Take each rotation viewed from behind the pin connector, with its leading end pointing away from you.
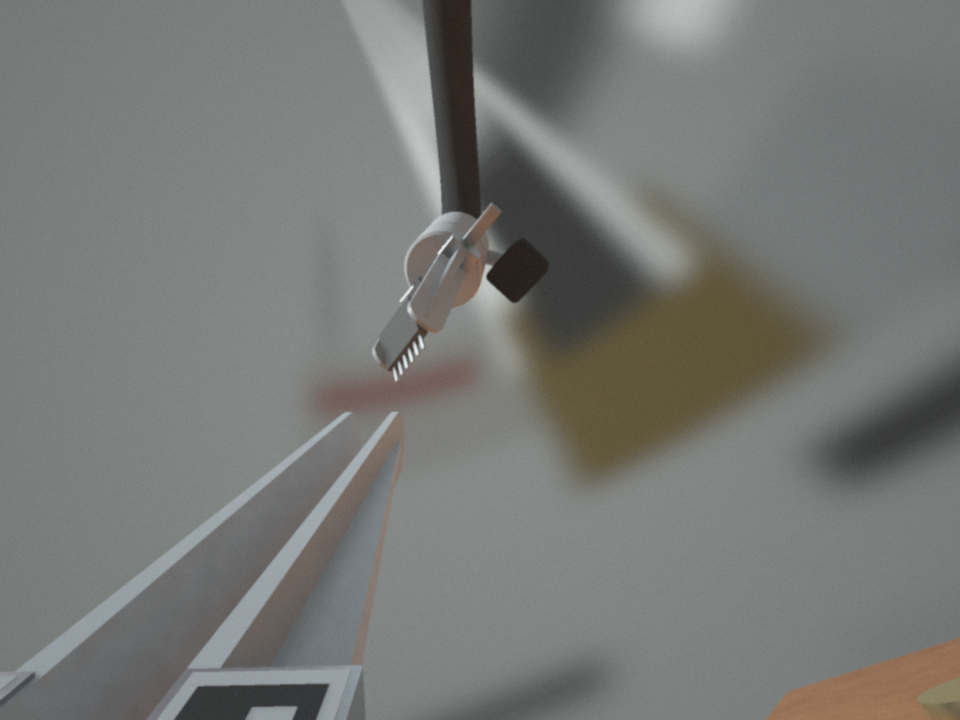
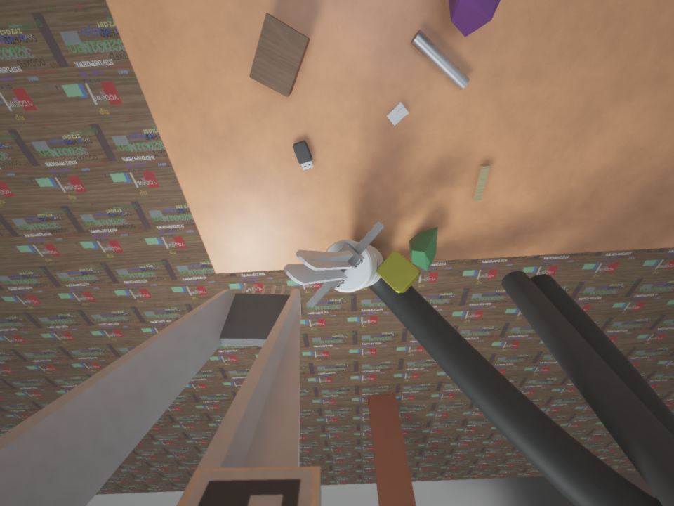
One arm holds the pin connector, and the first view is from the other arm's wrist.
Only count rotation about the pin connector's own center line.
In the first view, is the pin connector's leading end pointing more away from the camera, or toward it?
Toward
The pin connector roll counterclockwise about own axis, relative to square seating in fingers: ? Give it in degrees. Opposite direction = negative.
-3.3
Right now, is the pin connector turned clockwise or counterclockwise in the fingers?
Clockwise
